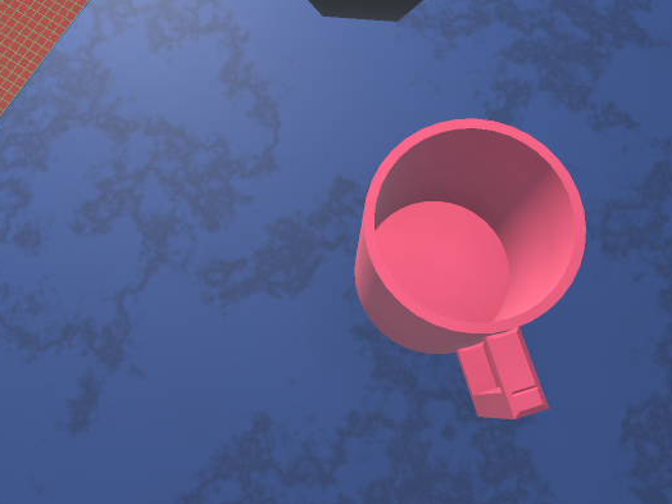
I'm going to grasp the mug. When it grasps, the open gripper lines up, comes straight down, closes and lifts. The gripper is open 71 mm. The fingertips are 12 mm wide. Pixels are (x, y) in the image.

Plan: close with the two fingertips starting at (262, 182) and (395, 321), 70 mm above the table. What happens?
A finger hits the mug on the way in.
